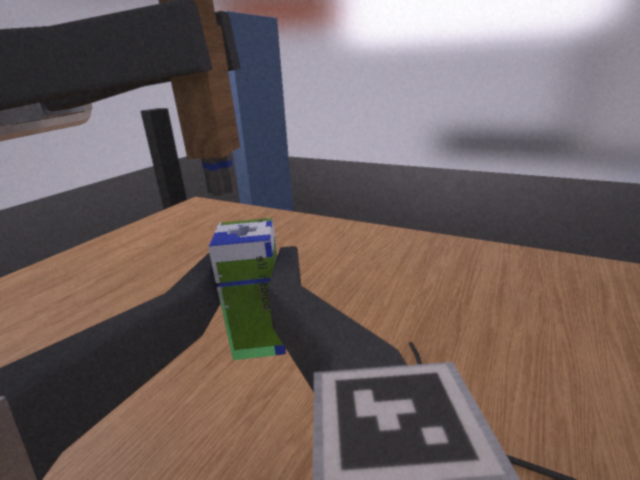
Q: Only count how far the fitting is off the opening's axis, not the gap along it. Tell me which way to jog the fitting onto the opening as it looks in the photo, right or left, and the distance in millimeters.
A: Right, 3.2 millimeters
